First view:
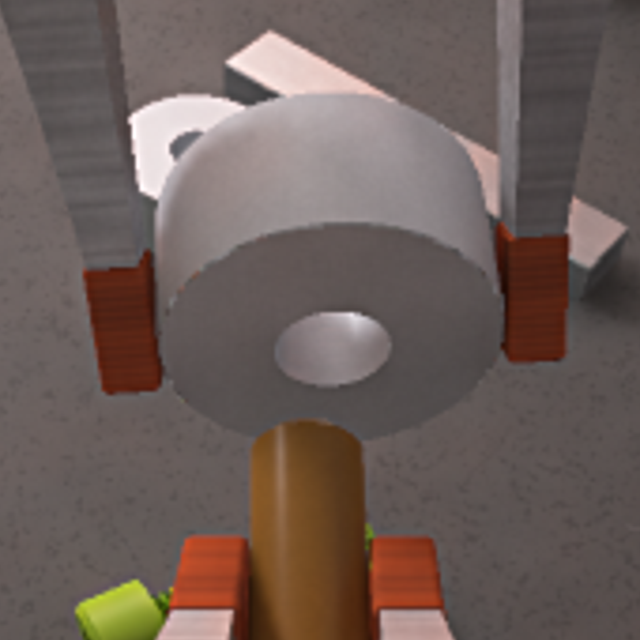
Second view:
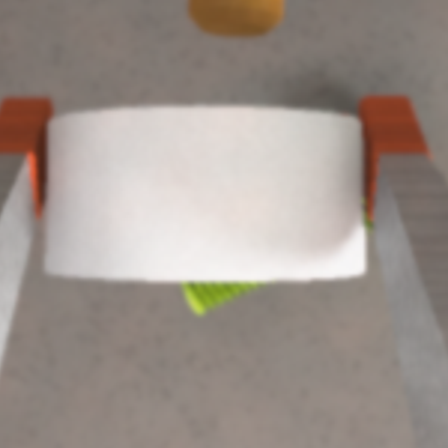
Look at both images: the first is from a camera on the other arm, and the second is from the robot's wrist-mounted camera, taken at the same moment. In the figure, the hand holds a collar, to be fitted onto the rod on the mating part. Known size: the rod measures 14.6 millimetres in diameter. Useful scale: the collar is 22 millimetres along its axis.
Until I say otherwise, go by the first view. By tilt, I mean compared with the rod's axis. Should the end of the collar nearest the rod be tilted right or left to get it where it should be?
left
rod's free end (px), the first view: (306,441)
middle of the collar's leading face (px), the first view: (332,350)
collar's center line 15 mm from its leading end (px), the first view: (324,264)
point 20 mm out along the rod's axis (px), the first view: (304,318)
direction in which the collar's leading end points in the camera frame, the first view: [0.08, 0.90, -0.43]
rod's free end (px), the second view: (234,30)
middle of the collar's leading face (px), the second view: (205,124)
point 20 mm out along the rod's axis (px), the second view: (227,161)
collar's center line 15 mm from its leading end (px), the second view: (204,224)
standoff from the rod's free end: 14.5 mm
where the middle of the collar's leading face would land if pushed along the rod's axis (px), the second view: (210,29)
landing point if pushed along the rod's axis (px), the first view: (335,441)

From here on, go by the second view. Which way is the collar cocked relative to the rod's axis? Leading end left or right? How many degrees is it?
3 deg left
